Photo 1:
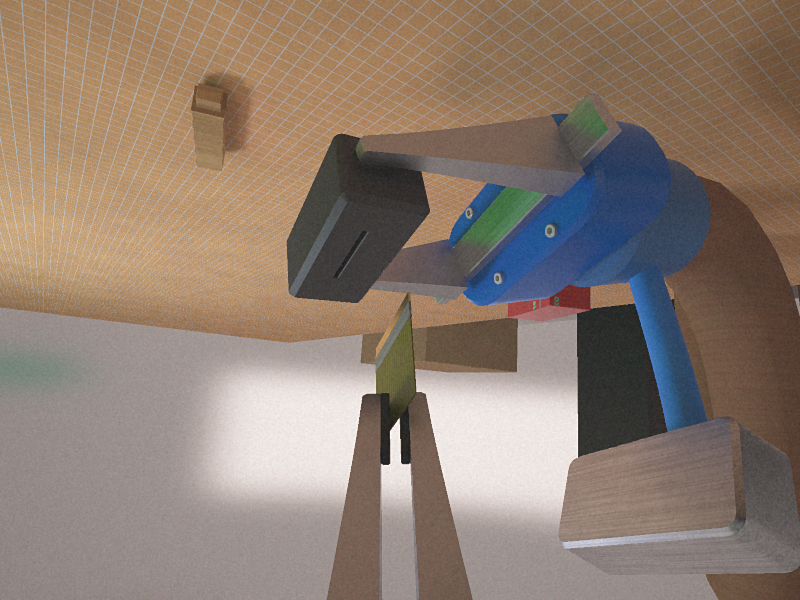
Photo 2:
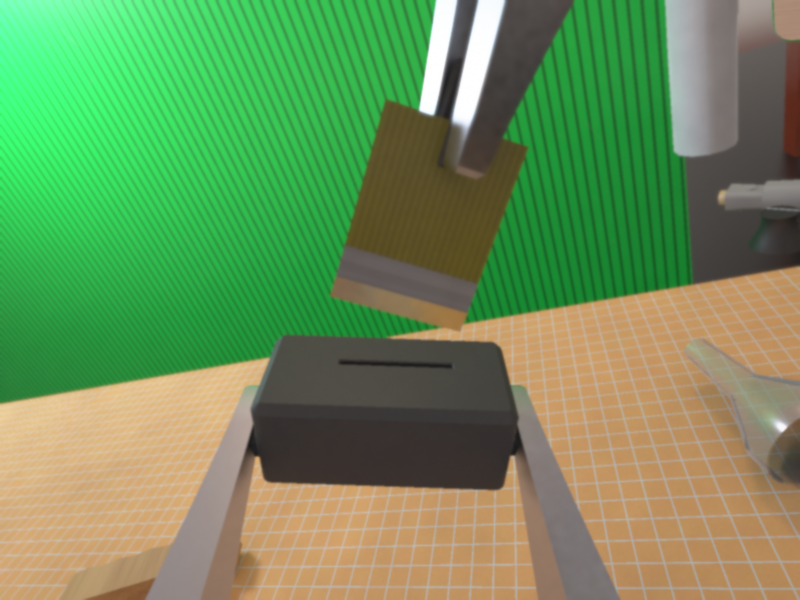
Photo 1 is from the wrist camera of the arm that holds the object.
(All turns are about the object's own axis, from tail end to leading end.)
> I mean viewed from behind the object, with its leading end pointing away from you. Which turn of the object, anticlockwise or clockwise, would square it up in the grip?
anticlockwise

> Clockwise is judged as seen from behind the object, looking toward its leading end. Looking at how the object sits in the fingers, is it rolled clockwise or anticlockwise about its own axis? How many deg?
23 degrees clockwise
